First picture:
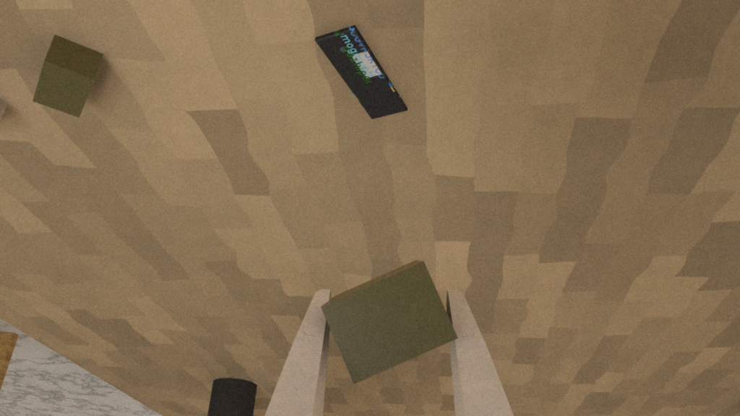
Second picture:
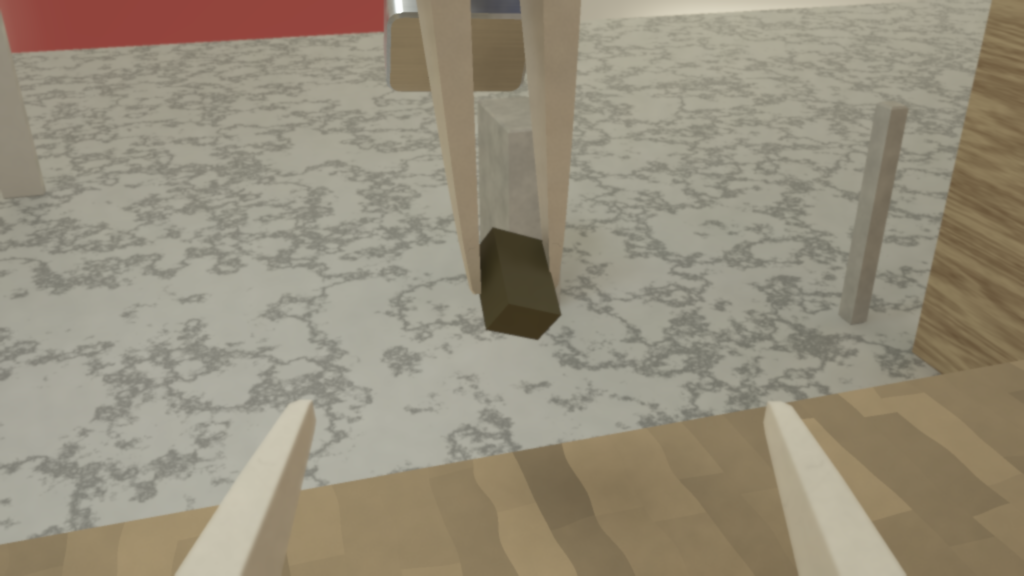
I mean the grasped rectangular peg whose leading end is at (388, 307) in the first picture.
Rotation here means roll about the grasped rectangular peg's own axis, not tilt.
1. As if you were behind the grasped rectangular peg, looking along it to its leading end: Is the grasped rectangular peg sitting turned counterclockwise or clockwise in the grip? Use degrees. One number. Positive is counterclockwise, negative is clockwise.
+24
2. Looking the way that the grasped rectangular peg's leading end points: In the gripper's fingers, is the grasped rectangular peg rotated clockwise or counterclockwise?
Counterclockwise
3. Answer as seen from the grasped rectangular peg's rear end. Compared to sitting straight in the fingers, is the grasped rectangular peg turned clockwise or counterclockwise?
Counterclockwise
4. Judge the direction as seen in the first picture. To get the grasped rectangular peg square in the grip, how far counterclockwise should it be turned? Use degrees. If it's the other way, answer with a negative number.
-24
